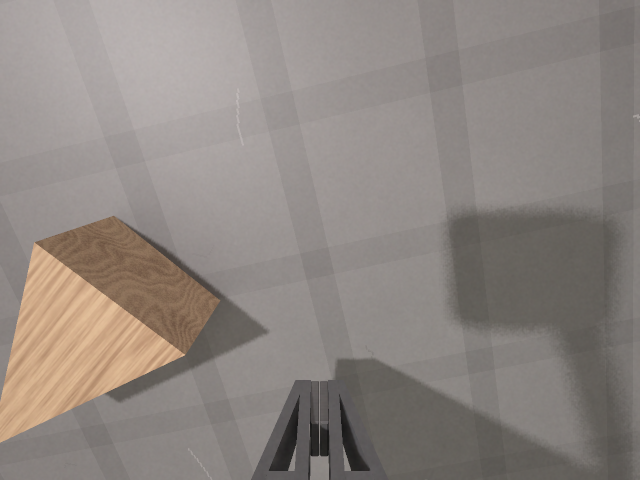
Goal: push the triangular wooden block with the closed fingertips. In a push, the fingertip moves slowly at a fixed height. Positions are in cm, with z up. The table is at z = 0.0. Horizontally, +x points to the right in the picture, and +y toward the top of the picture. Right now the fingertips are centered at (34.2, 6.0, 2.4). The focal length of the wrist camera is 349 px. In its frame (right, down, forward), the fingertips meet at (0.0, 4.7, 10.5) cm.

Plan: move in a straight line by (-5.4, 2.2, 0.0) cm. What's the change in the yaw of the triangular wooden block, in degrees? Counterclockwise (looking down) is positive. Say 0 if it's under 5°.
31

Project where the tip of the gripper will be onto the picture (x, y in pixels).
(130, 331)
